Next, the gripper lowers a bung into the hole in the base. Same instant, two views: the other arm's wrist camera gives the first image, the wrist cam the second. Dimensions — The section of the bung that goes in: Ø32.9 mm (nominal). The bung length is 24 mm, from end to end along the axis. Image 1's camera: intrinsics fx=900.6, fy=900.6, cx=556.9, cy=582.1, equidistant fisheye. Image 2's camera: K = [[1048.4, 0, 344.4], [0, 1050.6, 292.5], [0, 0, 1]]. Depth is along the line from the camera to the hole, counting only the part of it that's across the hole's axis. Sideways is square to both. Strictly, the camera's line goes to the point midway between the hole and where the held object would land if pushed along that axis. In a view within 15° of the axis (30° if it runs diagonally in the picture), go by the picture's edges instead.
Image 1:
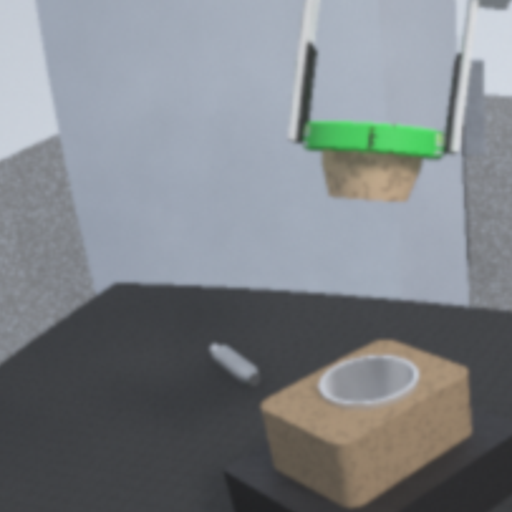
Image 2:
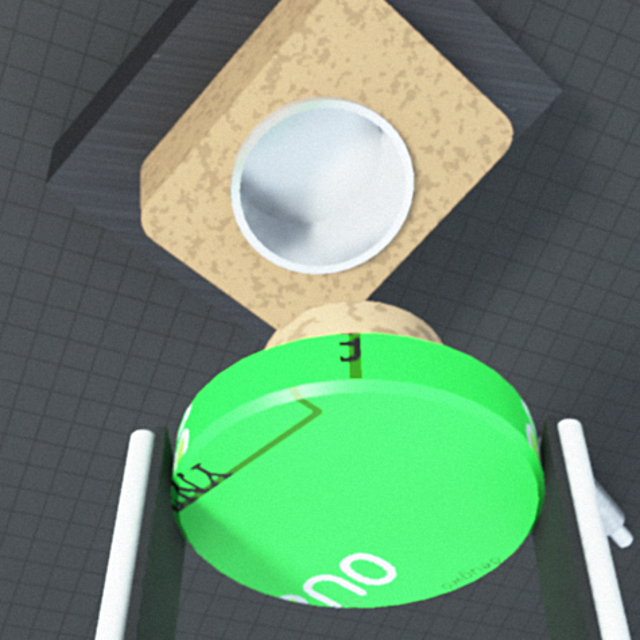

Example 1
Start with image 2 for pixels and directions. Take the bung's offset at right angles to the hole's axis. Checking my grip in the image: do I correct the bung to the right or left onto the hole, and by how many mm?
Right, 6.4 mm
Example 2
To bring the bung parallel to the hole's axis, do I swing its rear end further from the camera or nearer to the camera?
Nearer
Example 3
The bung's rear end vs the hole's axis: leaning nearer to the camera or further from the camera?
Further
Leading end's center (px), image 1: (367, 199)
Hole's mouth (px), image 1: (368, 378)
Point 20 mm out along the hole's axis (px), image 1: (362, 329)
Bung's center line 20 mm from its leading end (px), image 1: (374, 139)
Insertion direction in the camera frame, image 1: [0.00, 0.74, 0.67]
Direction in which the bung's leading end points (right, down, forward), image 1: [-0.13, 0.90, 0.41]
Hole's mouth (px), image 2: (323, 189)
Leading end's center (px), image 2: (354, 367)
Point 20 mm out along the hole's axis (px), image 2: (341, 228)
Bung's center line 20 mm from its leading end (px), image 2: (357, 484)
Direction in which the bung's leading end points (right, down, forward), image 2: [-0.01, -0.68, 0.73]
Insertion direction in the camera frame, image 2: [-0.18, -0.44, 0.88]
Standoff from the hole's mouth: 67.6 mm
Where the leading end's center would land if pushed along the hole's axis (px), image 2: (290, 195)
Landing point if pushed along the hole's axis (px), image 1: (386, 376)
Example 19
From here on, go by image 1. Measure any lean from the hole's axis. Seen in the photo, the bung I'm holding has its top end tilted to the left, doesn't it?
No
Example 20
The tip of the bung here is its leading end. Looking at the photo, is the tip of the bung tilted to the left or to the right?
To the left.
